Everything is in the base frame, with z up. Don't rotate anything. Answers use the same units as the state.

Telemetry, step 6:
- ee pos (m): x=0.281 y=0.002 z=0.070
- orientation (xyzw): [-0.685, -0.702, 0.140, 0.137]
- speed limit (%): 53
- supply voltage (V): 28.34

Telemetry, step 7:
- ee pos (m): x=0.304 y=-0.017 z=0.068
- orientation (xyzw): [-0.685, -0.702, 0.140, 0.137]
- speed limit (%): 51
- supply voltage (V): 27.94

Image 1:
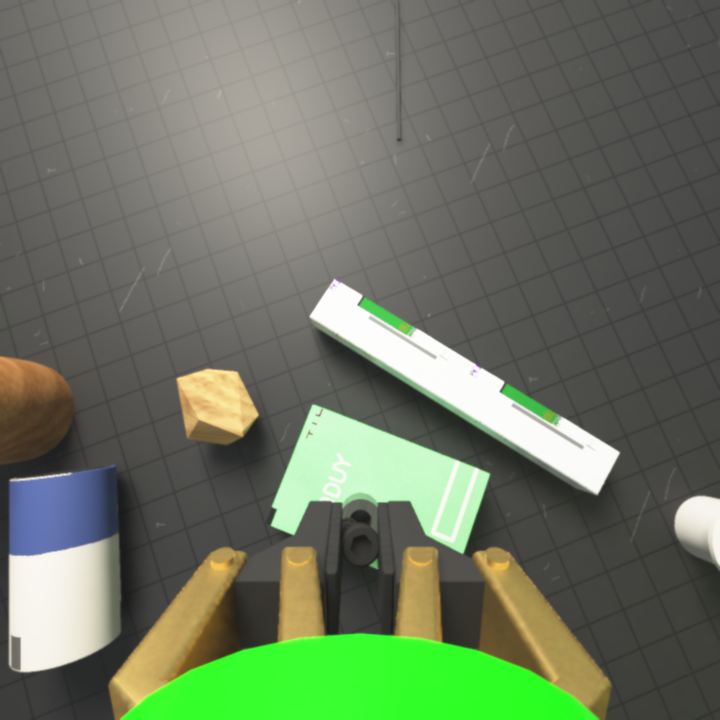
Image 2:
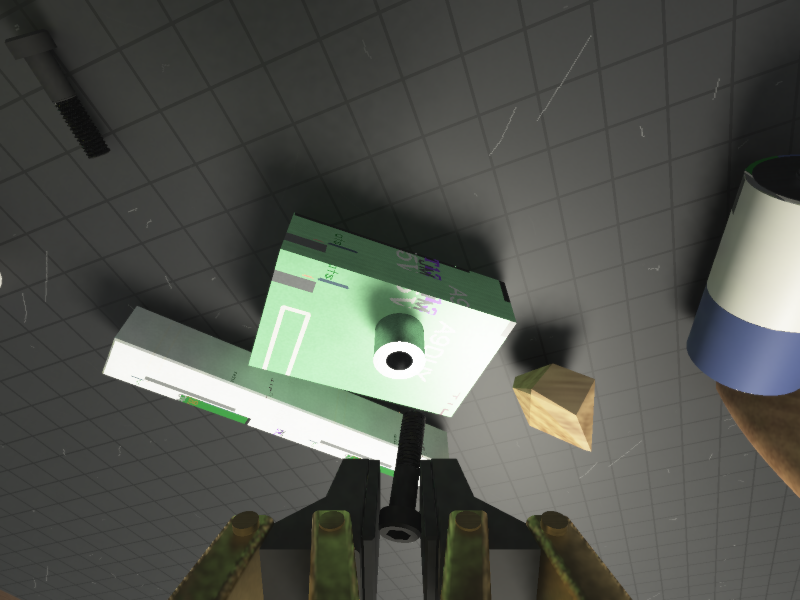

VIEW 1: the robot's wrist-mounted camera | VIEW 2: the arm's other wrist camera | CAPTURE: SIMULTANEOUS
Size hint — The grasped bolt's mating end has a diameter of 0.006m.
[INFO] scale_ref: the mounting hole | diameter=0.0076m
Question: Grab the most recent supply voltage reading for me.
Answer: 27.94 V

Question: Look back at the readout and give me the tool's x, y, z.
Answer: x=0.304 y=-0.017 z=0.068

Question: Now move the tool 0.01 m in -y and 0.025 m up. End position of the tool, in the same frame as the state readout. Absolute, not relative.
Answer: x=0.304 y=-0.027 z=0.093

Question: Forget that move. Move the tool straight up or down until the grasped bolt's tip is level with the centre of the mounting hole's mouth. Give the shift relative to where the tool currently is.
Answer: x=0.000 y=0.000 z=-0.018

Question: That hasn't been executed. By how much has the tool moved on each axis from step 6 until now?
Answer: x=0.023 y=-0.019 z=-0.002
